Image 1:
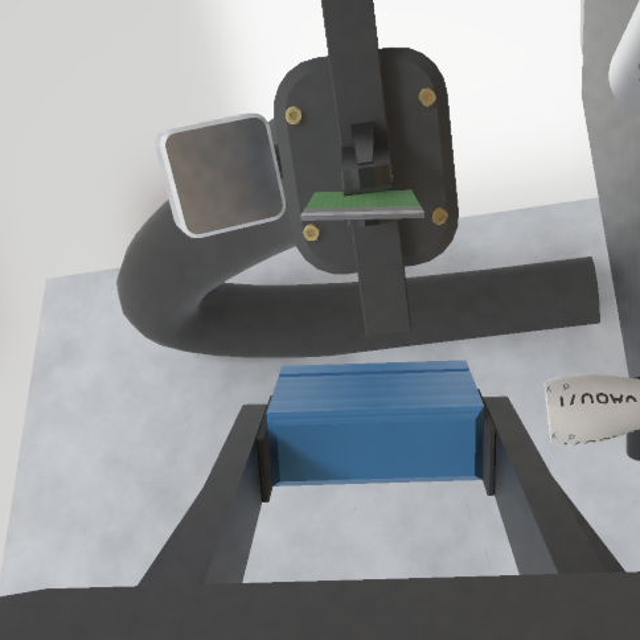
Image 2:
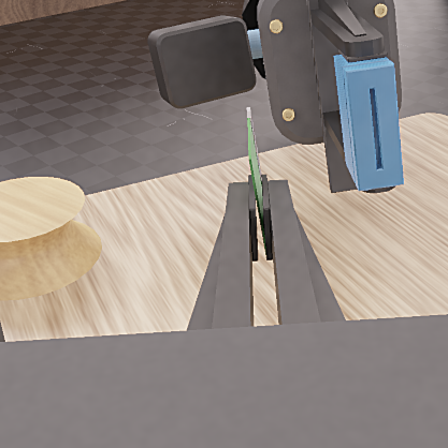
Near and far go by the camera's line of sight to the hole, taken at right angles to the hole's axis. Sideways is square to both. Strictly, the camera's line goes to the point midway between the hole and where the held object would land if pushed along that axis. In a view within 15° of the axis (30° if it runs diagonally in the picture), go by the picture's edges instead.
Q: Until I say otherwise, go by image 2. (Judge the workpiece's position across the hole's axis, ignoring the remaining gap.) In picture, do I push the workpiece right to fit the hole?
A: Yes
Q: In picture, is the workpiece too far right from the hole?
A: No
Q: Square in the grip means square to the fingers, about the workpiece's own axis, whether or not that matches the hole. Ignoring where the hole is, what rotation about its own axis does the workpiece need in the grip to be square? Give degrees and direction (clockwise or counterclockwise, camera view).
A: 6° clockwise
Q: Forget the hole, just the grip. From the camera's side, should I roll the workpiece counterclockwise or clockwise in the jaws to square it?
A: clockwise
